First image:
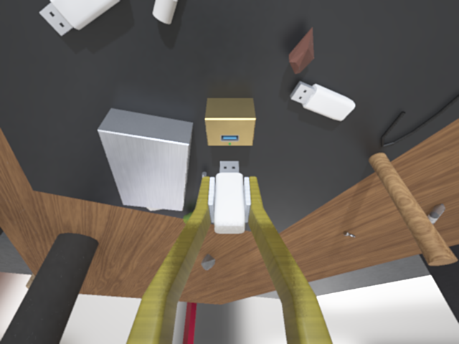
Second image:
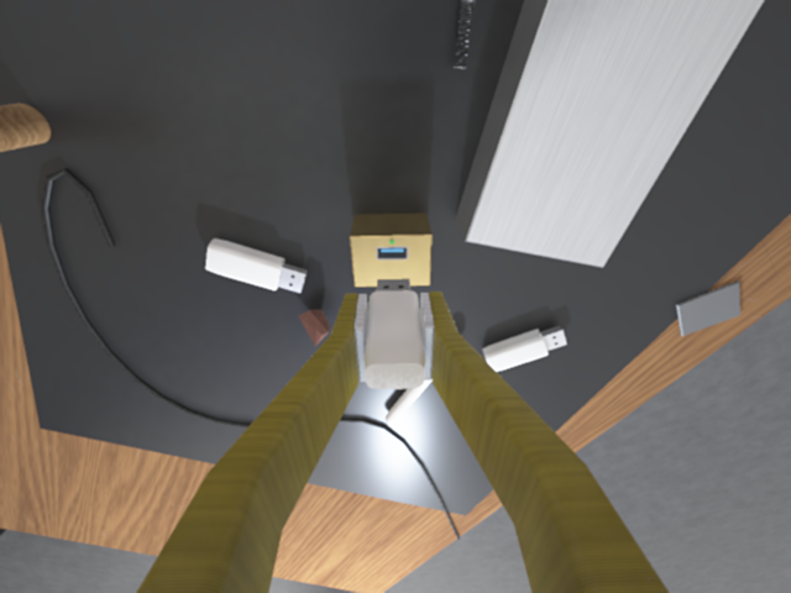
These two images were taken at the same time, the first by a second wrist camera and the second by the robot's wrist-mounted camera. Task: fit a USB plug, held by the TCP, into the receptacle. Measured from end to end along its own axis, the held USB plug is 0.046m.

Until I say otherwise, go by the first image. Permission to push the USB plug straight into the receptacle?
Yes. It's lined up and straight, so push it straight in.
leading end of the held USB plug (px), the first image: (229, 163)
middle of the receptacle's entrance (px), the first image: (229, 138)
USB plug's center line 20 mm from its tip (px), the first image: (229, 188)
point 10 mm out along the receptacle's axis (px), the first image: (229, 147)
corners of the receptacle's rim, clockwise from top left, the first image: (221, 135), (238, 135), (238, 140), (221, 140)
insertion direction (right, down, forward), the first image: [0.00, -0.77, 0.64]
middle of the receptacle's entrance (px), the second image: (392, 253)
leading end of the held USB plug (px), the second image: (393, 283)
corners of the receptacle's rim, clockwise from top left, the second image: (377, 248), (407, 247), (406, 258), (377, 259)
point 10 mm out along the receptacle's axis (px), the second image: (392, 264)
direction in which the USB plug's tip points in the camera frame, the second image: [-0.01, -0.55, 0.83]
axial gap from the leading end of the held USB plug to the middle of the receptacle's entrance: 25.0 mm
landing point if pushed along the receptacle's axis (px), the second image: (393, 253)
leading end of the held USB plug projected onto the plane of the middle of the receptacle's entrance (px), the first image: (229, 138)
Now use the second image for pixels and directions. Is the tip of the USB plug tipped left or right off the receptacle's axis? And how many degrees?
0°
